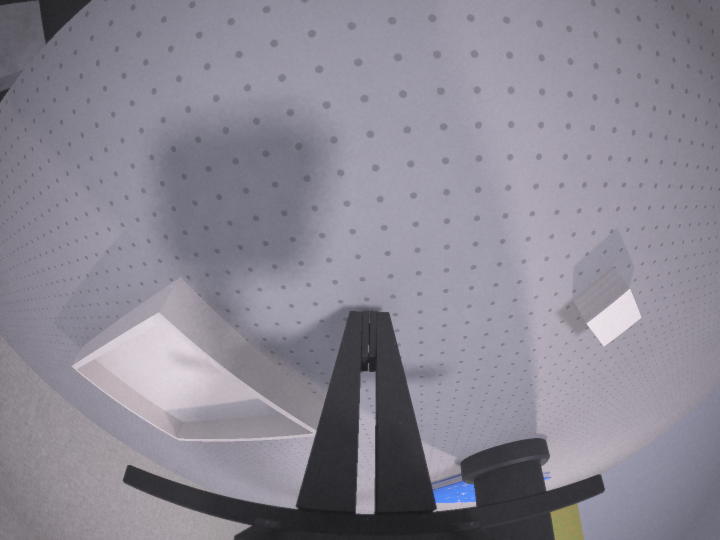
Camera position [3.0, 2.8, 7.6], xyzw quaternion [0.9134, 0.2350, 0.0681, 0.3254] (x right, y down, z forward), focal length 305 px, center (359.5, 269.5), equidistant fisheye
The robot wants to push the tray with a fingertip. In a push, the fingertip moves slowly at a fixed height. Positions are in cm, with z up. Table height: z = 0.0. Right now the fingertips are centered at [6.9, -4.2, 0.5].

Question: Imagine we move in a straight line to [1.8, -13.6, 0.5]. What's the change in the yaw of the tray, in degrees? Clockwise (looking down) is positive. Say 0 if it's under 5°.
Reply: 0

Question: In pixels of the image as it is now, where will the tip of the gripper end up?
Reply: [202, 381]

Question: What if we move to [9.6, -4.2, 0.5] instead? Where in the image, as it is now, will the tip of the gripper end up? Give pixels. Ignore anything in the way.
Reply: [429, 341]

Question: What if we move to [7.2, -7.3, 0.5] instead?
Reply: [339, 363]
